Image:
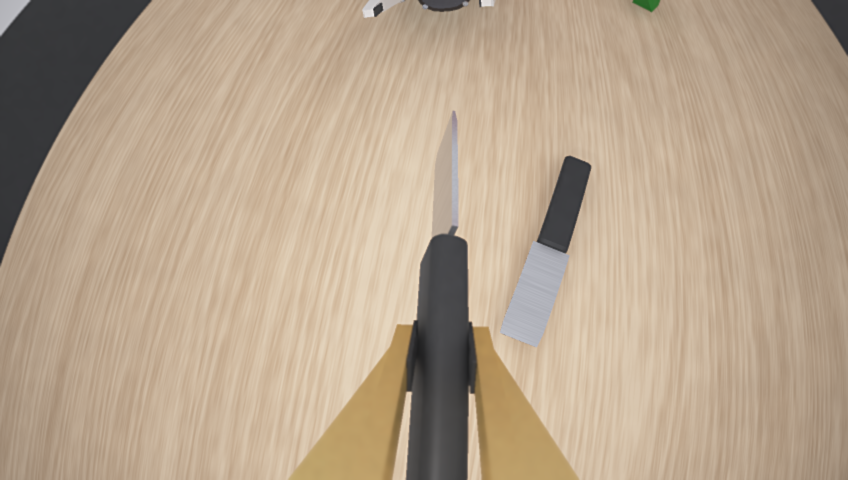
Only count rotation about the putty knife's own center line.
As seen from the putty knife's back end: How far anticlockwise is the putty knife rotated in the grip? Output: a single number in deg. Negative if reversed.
-15.7
